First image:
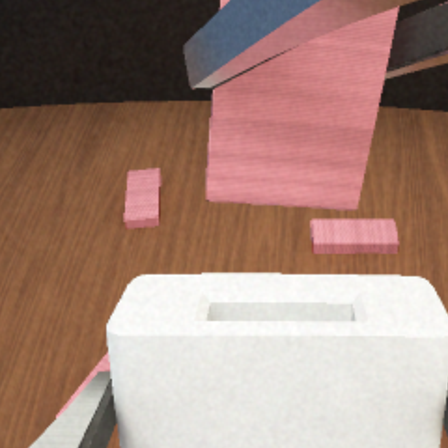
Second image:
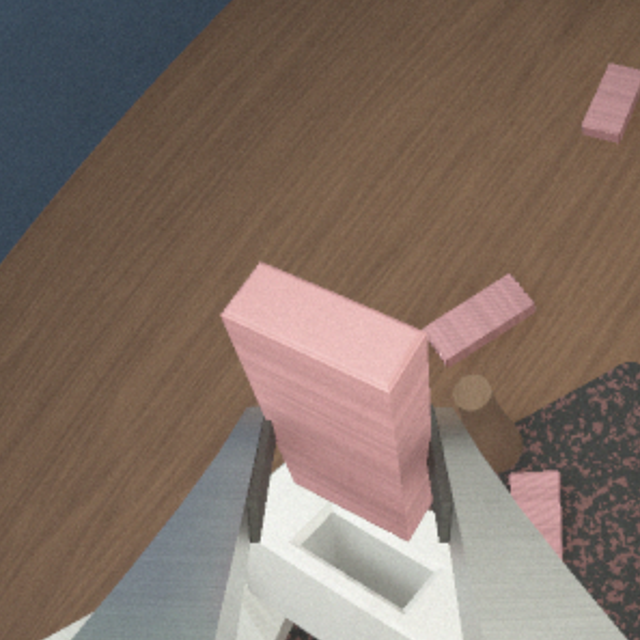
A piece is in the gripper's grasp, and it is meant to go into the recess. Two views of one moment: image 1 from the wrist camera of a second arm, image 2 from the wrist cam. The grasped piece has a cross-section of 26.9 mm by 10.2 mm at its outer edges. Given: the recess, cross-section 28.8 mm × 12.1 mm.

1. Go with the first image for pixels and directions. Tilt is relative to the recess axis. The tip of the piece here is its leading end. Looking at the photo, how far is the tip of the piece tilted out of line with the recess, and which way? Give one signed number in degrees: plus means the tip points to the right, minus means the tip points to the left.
-7°
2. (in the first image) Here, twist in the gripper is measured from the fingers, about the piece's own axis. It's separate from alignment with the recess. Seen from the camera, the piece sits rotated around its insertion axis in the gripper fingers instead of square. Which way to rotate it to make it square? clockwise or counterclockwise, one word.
counterclockwise
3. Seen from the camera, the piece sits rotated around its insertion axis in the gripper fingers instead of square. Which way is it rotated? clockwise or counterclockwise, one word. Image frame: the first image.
clockwise
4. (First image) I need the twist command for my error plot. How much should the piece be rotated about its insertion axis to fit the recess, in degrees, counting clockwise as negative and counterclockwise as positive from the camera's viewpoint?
-6°
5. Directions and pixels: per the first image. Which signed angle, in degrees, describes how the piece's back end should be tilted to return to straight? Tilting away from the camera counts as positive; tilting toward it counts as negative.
+17°
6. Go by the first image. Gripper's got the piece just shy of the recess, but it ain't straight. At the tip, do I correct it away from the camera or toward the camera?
Toward
